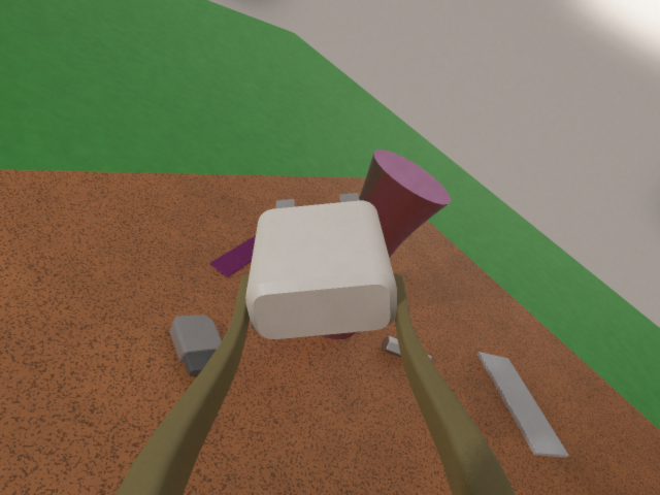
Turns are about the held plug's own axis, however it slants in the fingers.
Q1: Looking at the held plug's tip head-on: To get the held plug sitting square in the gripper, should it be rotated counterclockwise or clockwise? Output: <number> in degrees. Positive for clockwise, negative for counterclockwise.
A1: -4
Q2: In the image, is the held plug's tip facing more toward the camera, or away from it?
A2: Away
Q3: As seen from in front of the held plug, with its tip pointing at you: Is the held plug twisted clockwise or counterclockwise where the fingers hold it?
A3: Clockwise
